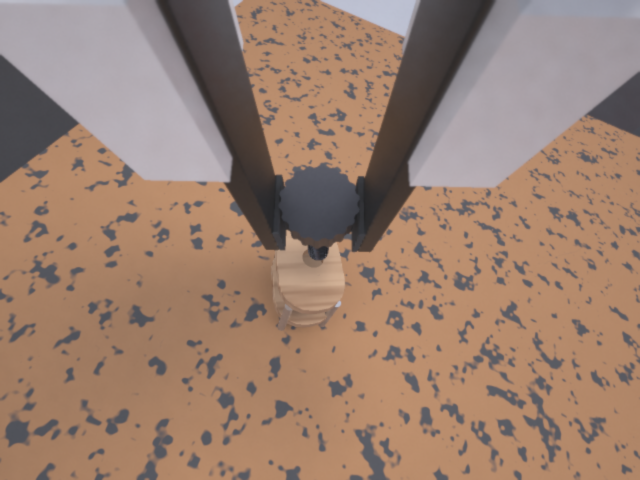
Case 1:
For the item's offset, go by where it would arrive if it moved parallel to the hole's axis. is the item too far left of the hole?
no

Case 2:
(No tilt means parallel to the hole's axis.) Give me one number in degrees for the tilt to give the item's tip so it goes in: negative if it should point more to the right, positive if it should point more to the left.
+5°

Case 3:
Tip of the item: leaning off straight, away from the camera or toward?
Away

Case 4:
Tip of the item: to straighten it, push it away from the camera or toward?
Toward

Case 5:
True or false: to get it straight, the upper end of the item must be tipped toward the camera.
False

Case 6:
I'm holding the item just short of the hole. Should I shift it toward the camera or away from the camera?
I should shift it toward the camera.

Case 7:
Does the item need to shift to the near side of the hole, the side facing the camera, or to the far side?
near
